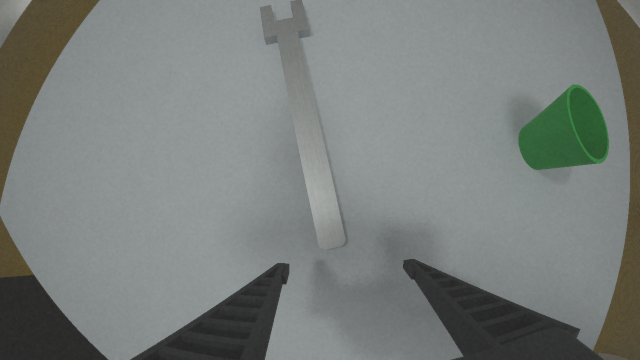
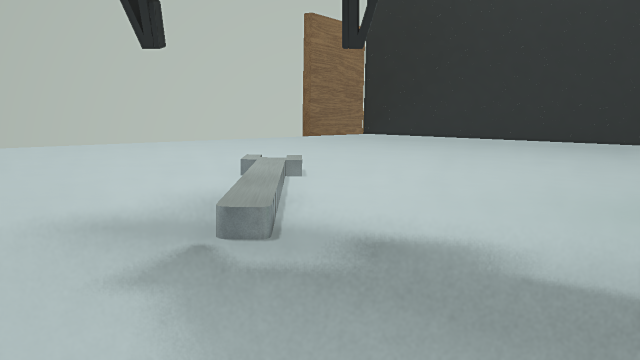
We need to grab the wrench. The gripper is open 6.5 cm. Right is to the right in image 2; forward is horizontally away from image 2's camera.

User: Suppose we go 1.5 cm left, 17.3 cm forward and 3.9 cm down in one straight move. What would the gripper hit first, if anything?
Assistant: Nothing
